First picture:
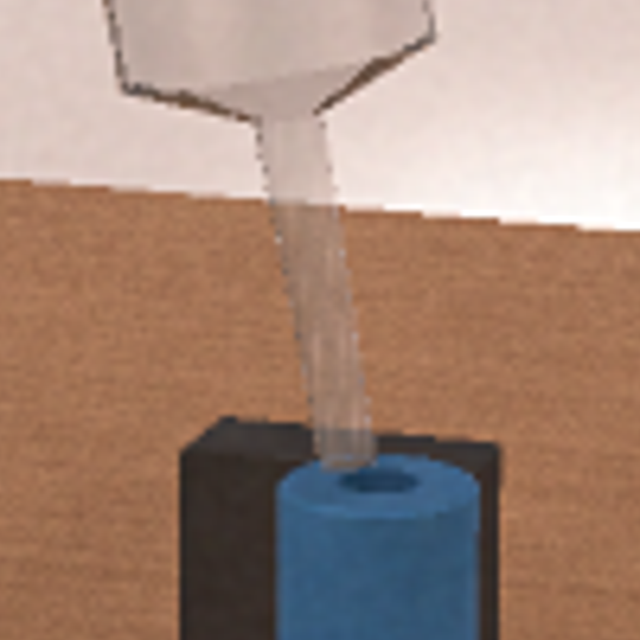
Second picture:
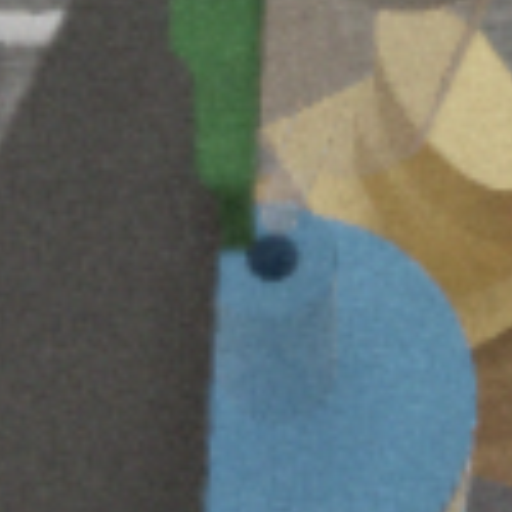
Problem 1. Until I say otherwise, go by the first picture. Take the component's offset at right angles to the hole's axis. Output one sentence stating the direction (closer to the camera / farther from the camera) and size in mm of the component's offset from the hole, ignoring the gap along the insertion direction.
The component is 2.4 mm closer to the camera.
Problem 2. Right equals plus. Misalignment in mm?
-1.7 mm
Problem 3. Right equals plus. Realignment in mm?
1.7 mm
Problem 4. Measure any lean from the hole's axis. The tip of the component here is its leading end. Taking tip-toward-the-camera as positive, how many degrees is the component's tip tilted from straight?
6 degrees
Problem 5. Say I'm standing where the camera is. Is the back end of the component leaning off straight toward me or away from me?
Away
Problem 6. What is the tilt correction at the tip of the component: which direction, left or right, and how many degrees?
Left, 10°
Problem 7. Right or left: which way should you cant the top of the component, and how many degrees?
Right, 10 degrees
